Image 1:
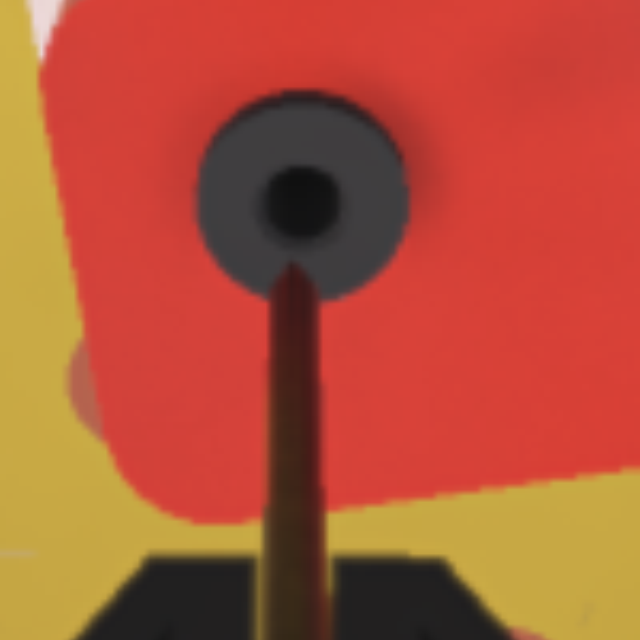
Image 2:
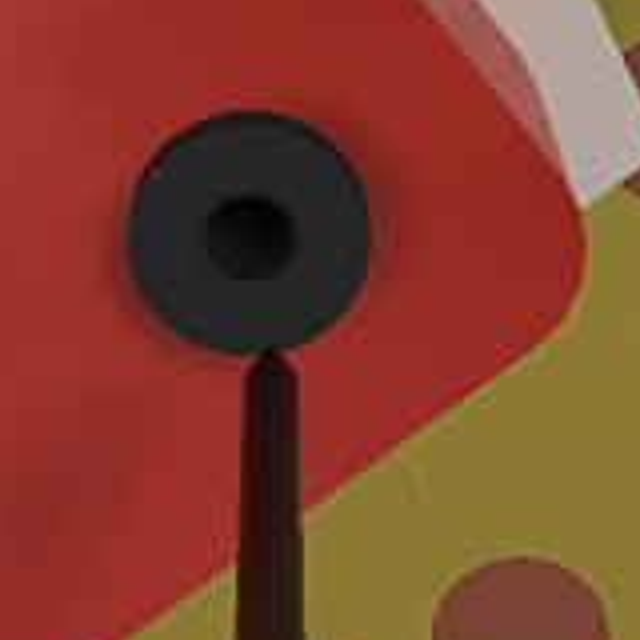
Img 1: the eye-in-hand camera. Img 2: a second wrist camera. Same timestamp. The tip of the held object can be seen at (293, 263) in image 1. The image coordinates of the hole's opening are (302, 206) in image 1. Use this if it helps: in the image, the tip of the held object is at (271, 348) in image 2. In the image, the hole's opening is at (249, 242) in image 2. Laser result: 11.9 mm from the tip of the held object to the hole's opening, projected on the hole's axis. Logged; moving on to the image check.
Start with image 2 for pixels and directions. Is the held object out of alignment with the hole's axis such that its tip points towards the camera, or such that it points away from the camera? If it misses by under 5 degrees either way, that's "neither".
neither
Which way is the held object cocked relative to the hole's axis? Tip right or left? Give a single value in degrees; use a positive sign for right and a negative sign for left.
0
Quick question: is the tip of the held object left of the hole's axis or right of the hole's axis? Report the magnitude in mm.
right, 1 mm
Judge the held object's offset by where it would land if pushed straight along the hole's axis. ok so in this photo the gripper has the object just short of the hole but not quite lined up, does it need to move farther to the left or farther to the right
farther to the left
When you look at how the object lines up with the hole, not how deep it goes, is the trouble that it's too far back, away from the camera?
Yes
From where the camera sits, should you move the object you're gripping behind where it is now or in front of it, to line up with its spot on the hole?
In front
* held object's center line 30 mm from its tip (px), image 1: (294, 552)
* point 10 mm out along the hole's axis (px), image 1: (303, 274)
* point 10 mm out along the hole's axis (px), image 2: (247, 313)
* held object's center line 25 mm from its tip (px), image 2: (269, 599)
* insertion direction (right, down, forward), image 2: [0.02, -0.20, 0.98]
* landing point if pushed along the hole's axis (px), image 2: (272, 261)
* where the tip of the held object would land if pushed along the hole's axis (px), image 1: (293, 183)
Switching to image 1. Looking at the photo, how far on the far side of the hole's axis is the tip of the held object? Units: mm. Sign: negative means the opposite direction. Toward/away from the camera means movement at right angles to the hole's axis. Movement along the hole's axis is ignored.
-2
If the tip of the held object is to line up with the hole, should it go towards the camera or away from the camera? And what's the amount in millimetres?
away, 2 mm
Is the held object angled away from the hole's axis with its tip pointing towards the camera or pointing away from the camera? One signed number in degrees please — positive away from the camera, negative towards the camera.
0
